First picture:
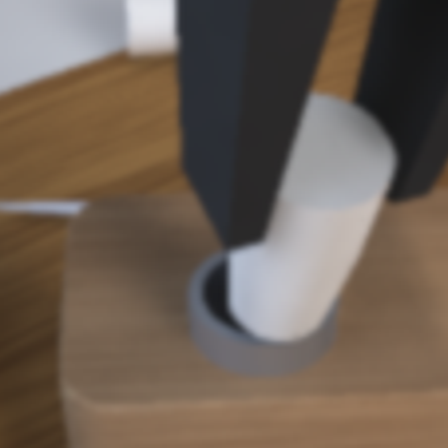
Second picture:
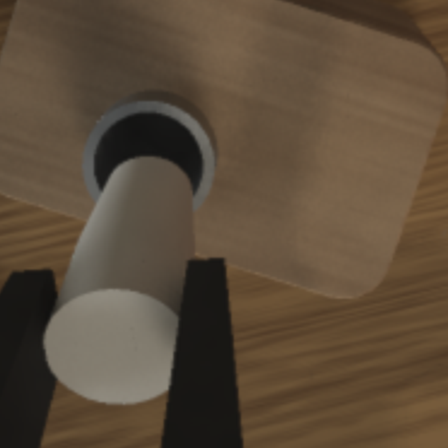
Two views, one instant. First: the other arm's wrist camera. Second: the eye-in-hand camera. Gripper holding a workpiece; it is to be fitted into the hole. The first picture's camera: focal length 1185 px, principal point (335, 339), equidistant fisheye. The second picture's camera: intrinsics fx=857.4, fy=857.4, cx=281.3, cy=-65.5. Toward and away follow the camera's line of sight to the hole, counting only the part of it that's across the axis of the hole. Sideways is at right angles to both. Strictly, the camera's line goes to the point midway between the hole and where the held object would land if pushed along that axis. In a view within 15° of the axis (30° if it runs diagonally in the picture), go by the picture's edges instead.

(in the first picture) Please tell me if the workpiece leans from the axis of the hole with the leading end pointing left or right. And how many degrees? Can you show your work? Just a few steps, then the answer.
Leading end at (277, 299)
30 mm back along its center line: (308, 187)
If it were straight, that would be at (285, 155)
The difference has a component of 23.6 px right
At about 6.63 px/mm, that's 23.6 / 6.63 = 3.6 mm
Its tail end leans asin(3.6 / 30) = 7° that way, so its leading end points left
Final answer: Left, 7°
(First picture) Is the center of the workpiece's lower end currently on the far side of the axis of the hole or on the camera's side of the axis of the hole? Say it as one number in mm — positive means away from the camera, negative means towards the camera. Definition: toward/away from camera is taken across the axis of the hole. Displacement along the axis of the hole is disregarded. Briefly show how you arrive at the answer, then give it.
The first picture: leading end at (277, 299), hole at (264, 291)
The second picture: leading end at (149, 193), hole at (148, 165)
Let g be the gap along the axis, d the offset away from the first picture's camera, and s the offset to the right in the first picture
s ≈ 2.4 mm
In the first picture it looks -1.2 mm out along the axis: 0.74 g + 0.68 d - 0.01 s = -1.2
In the second picture it looks 4.7 mm out along the axis: 0.37 g - 0.93 d + 0.01 s = 4.7
Solving: g = 2.2 mm, d = -4.1 mm
Final answer: -4.1
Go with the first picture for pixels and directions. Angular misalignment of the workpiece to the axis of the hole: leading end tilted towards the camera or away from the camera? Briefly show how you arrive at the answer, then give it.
If it were straight, the workpiece would be seen about 47° from end-on
It's seen about 35° from end-on
Its tail end leans 47 - 35 = 12° towards the camera, so its leading end points away from the camera
Final answer: Away
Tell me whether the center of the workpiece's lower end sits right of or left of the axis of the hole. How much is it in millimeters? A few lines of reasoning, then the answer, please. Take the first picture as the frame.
Leading end at (277, 299), hole at (264, 291)
Gap along the axis ≈ 2.2 mm
Pushed straight in, it lands at (277, 308)
Its miss has a component of 14.0 px right
Scale that way ≈ 5.82 px/mm
Offset = 14.0 / 5.82 = 2.4 mm
Final answer: Right, 2.4 mm
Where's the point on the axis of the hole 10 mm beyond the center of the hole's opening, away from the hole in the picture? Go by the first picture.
(266, 247)
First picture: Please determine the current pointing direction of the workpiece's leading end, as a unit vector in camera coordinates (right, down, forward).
[-0.19, 0.53, 0.83]
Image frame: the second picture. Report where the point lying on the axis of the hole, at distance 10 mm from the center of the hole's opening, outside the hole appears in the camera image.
(140, 184)
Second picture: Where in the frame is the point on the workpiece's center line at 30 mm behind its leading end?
(125, 306)
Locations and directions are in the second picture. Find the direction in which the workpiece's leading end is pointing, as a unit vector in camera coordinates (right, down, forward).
[-0.02, -0.33, 0.94]
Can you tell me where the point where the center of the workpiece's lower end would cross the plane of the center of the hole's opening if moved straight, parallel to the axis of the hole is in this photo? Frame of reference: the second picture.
(151, 188)
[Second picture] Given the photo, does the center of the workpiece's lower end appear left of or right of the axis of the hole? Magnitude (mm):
Right, 2.3 mm
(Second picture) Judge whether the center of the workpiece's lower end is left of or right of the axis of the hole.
Right
